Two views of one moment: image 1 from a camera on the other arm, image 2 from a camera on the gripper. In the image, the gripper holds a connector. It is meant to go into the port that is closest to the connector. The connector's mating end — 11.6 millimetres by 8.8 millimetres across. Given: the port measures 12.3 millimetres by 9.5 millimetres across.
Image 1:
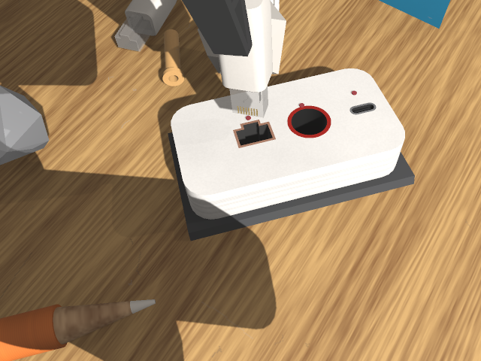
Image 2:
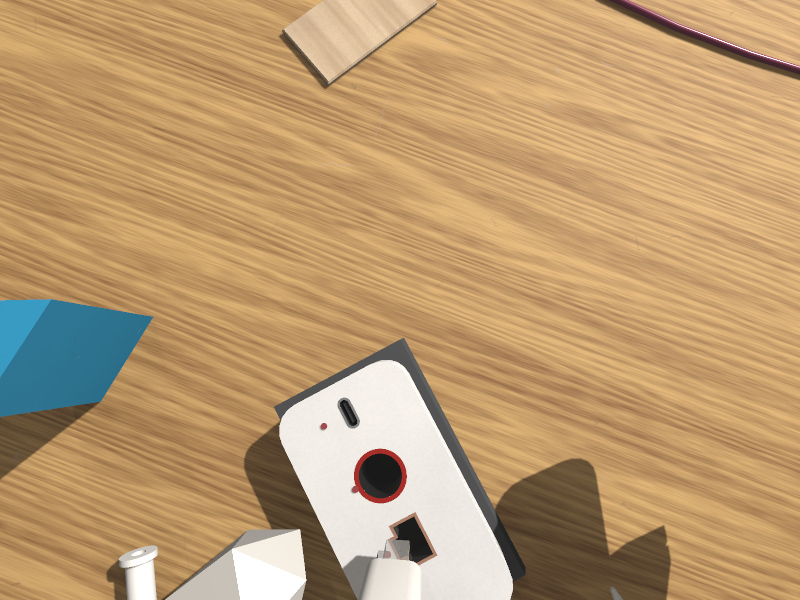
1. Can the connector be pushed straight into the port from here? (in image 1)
No. Roll the connector 31° anticlockwise, as seen from its rear end. Shift the connector 0.6 mm to the right and 4.8 mm nearer to the camera. Then slide it straight in.
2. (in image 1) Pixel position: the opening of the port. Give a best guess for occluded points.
[254, 134]
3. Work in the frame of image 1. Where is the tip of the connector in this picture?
[250, 109]
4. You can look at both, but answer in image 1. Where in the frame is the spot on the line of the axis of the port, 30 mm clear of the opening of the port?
[249, 73]
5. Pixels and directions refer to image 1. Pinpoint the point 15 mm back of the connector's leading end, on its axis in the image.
[247, 77]
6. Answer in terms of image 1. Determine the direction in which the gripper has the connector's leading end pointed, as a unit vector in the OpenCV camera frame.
[0.08, 0.59, 0.80]
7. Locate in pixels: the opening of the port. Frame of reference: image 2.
[413, 540]
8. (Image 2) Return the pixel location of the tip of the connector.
[397, 560]
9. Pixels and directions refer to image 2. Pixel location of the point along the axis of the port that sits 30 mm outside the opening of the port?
[411, 595]
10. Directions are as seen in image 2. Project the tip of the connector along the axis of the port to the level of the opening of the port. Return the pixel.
[398, 546]
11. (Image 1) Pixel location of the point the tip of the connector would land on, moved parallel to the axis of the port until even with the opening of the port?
[251, 125]
